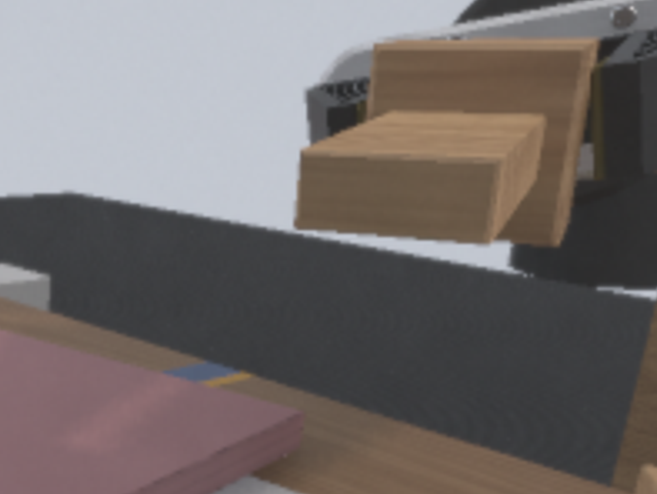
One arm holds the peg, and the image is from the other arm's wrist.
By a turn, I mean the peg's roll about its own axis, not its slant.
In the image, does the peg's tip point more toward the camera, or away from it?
Toward
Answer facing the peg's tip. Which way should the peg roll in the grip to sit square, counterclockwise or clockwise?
Counterclockwise
